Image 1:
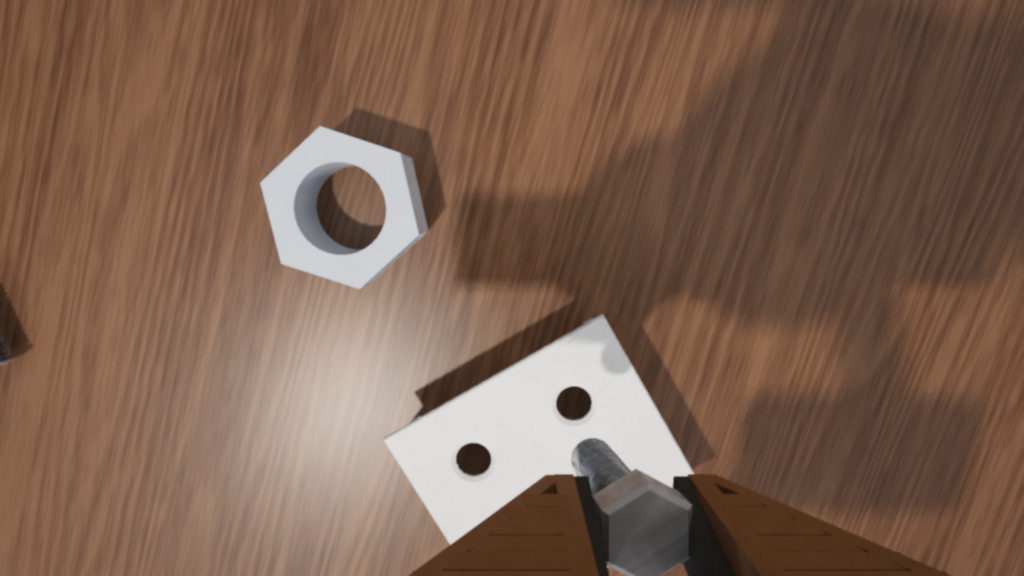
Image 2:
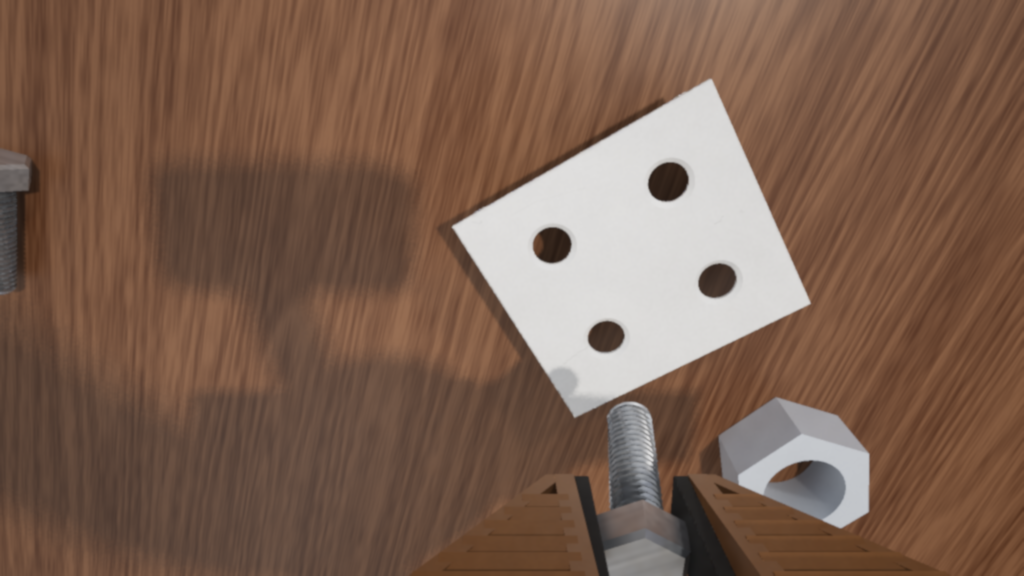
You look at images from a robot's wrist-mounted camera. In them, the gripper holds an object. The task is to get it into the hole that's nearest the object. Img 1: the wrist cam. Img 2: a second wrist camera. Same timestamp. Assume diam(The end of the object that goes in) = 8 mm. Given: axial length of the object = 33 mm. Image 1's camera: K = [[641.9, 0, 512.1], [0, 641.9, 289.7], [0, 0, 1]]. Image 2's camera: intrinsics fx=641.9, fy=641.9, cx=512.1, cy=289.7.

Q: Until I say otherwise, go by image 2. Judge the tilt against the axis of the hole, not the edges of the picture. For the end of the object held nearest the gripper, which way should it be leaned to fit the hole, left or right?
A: right
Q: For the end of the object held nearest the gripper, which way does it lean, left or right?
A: left
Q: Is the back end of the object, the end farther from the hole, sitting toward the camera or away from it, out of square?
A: Away from it
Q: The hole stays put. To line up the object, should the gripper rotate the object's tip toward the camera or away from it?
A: Rotate the tip 2° away from the camera.
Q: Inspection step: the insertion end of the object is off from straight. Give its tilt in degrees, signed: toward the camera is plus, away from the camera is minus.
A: 2°
